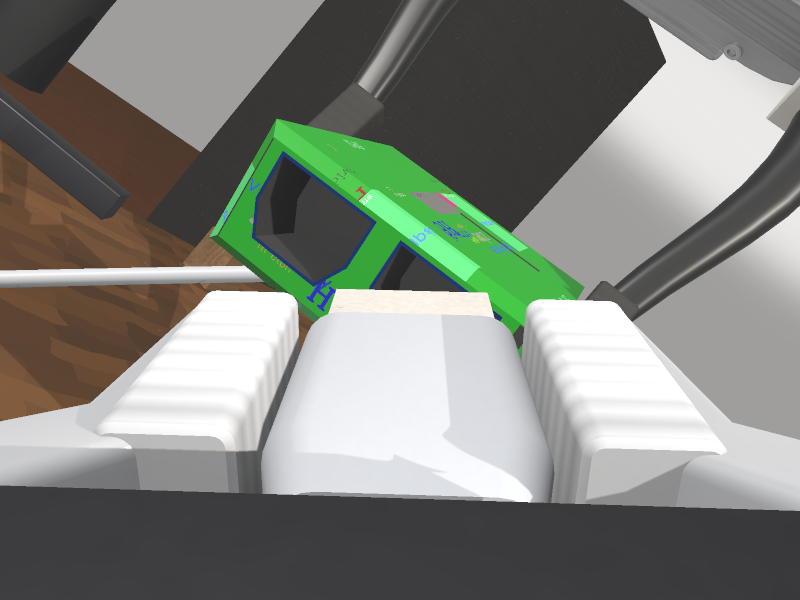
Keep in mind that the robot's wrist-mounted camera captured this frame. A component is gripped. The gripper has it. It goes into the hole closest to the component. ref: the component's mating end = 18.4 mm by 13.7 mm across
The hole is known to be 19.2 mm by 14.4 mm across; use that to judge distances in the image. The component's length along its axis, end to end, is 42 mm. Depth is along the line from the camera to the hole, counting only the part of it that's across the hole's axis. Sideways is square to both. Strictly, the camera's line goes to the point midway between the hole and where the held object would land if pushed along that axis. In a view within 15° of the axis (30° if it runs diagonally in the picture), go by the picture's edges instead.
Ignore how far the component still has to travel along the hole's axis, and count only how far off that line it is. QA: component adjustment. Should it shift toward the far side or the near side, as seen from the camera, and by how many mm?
Far side, 5 mm
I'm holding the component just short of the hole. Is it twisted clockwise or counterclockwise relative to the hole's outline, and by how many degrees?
Counterclockwise, 32 degrees.
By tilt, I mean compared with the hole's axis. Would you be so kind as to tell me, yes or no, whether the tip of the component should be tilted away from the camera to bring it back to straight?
No
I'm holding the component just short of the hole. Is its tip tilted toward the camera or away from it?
Away from the camera.
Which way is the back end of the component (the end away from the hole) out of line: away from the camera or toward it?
Toward it
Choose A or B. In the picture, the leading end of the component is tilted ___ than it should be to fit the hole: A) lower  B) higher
B
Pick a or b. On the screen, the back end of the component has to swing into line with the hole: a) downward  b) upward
b
